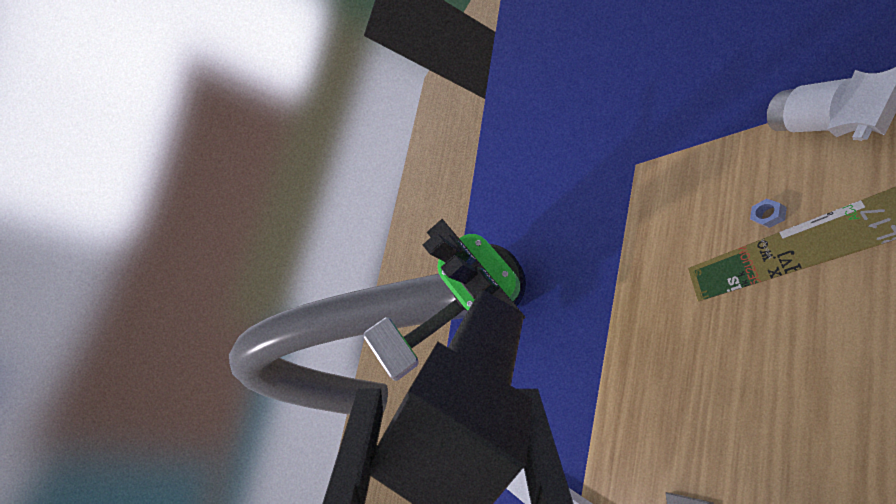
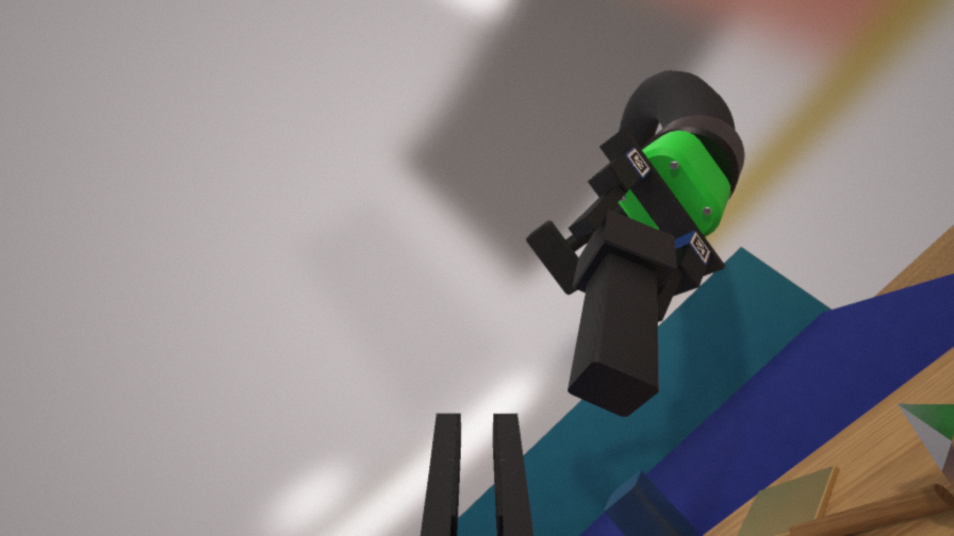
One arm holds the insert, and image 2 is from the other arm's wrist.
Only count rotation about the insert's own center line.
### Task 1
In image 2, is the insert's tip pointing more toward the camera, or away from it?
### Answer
Toward
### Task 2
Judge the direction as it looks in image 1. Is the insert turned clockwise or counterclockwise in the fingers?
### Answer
Clockwise
